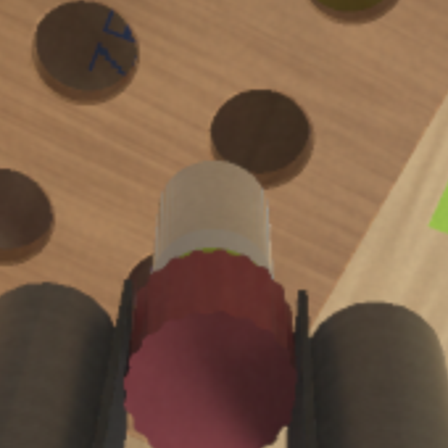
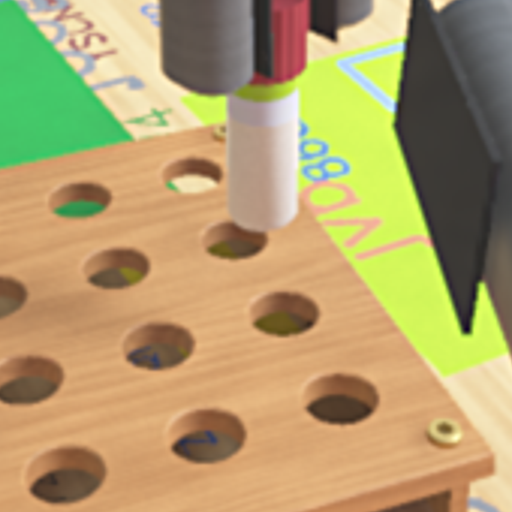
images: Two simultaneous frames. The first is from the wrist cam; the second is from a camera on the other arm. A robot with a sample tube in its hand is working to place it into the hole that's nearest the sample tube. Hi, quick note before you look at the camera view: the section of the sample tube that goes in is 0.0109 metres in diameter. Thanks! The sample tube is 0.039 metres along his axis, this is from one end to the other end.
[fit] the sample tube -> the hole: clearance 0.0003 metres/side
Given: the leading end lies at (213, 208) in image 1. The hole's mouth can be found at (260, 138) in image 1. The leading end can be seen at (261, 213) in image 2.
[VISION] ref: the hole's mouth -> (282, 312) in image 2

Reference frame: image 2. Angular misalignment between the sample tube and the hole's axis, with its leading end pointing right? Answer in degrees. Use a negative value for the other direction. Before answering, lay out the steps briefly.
Leading end at (261, 213)
20 mm back along its center line: (262, 100)
If it were straight, that would be at (261, 101)
The difference has a component of 1.0 px right
At about 6.64 px/mm, that's 1.0 / 6.64 = 0.2 mm
Its back end leans asin(0.2 / 20) = 1° that way, so its leading end points left
Final answer: -1

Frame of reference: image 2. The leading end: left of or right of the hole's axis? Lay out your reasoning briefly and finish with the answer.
Leading end at (261, 213), hole at (282, 312)
Gap along the axis ≈ 21.7 mm
Pushed straight in, it lands at (262, 326)
Its miss has a component of 20.2 px left
Scale that way ≈ 6.21 px/mm
Offset = 20.2 / 6.21 = 3.3 mm
Final answer: left

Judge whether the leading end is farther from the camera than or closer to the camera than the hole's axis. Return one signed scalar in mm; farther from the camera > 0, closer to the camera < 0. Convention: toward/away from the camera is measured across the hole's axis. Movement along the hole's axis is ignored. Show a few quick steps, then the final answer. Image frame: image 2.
Image 2: leading end at (261, 213), hole at (282, 312)
Image 1: leading end at (213, 208), hole at (260, 138)
Let g be the gap along the axis, d the offset away from image 2's camera, and s the offset to the right in image 2
s ≈ -3.3 mm
In image 2 it looks 14.8 mm out along the axis: 0.79 g + 0.62 d = 14.8
In image 1 it looks 6.8 mm out along the axis: 0.33 g - 0.58 d + 0.74 s = 6.8
Solving: g = 21.6 mm, d = -3.6 mm
Final answer: -3.6
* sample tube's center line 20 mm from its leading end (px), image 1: (212, 291)
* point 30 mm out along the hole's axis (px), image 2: (282, 154)
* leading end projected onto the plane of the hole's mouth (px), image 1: (216, 137)

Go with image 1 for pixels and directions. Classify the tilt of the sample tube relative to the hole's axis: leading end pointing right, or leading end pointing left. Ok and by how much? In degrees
1° left

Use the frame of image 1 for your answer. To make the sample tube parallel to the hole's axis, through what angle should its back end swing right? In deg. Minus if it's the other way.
-1
